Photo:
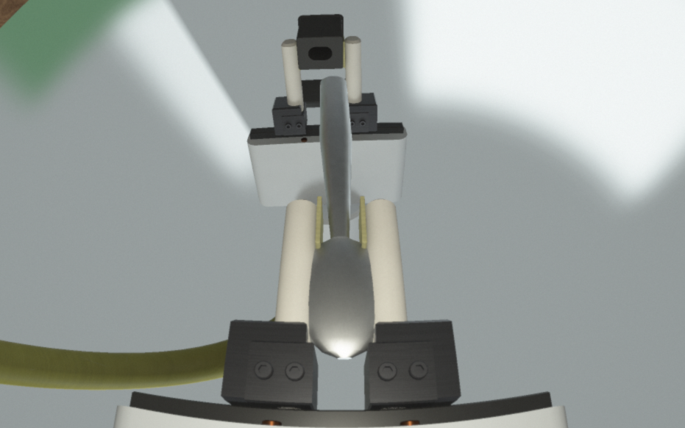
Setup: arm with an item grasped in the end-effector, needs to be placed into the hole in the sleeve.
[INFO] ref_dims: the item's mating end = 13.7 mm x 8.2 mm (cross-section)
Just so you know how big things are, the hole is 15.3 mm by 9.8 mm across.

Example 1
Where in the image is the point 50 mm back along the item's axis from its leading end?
(335, 137)
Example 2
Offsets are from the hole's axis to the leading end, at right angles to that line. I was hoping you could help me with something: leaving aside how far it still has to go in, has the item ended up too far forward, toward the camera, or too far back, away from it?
forward
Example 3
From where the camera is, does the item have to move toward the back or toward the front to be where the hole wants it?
back
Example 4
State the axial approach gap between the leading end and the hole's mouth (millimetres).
44 mm
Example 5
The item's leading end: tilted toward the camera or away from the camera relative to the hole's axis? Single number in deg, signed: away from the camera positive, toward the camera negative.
0
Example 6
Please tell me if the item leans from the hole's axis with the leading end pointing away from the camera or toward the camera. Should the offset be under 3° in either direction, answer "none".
none
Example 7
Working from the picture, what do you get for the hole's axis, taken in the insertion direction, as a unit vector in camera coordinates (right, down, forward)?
[-0.01, -0.76, 0.65]
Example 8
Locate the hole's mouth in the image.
(320, 53)
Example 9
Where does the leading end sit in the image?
(333, 80)
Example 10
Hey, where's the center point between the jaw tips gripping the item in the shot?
(341, 209)
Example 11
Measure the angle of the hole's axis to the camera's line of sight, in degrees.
26°
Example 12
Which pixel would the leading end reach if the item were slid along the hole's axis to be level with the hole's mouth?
(332, 46)
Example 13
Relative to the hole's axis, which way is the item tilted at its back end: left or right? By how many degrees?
Right, 1°
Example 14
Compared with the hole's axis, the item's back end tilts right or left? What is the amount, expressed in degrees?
Right, 1°
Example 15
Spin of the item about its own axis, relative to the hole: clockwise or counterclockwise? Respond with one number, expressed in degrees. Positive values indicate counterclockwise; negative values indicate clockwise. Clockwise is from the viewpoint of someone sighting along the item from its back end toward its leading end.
0
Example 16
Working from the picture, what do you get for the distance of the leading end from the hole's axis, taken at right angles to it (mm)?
9 mm
